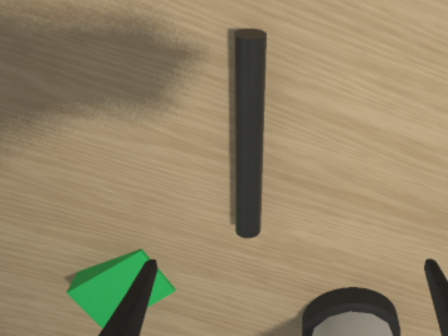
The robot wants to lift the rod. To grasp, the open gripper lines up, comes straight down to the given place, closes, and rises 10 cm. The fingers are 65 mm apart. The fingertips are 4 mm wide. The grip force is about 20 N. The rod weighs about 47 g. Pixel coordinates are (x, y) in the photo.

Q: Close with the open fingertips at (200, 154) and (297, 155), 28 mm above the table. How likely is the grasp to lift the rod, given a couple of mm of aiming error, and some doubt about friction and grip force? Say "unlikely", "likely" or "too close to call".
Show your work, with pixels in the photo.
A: Way in: clear.
Between the pads: nothing. They close 8 mm short of it.
Answer: unlikely
